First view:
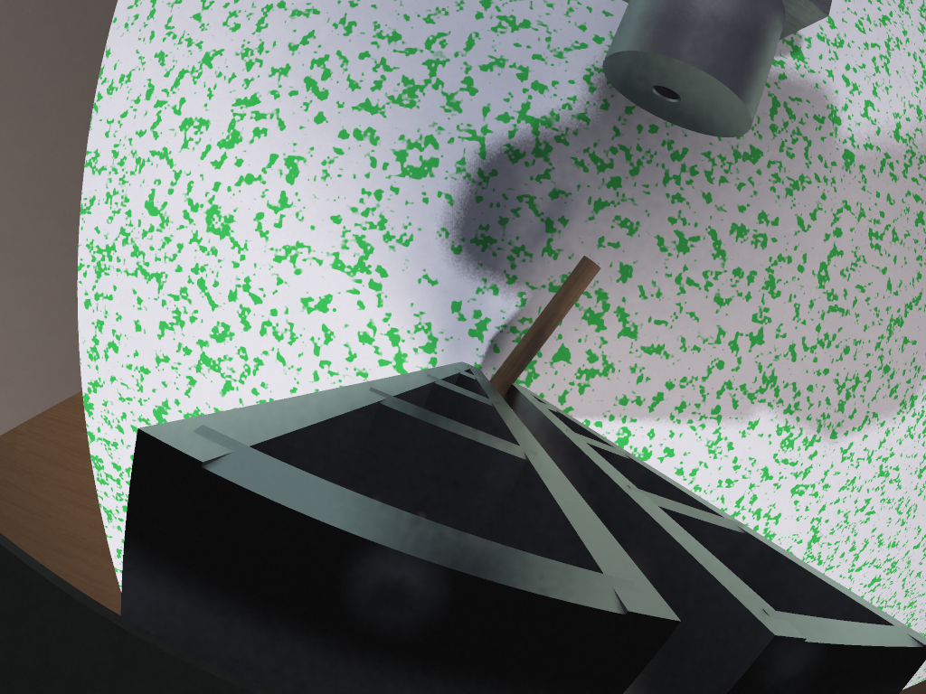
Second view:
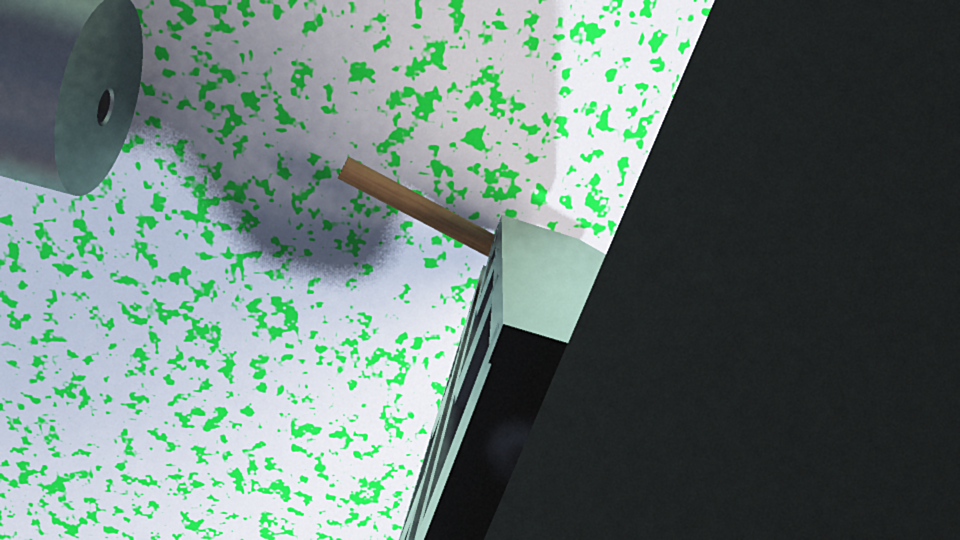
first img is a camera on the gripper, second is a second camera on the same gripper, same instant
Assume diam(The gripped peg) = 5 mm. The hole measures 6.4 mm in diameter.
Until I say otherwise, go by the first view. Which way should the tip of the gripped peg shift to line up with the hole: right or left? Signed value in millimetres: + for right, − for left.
0.5
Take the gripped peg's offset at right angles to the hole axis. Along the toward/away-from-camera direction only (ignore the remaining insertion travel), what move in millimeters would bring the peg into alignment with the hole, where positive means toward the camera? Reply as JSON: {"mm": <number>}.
{"mm": 3.7}
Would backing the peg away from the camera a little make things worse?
Yes
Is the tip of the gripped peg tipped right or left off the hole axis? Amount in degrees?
Right, 12 deg
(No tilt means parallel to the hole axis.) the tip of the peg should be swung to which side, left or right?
left
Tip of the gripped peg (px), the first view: (592, 262)
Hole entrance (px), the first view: (666, 93)
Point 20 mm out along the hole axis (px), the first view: (636, 167)
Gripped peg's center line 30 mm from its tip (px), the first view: (515, 363)
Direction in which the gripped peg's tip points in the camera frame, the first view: [0.58, -0.79, -0.20]
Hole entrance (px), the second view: (105, 107)
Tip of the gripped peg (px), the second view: (343, 167)
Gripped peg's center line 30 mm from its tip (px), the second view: (471, 235)
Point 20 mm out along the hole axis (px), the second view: (215, 138)
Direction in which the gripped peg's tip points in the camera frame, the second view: [-0.86, -0.44, -0.26]
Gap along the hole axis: 44.2 mm
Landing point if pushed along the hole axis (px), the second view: (114, 100)
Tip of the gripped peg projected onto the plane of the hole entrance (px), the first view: (662, 98)
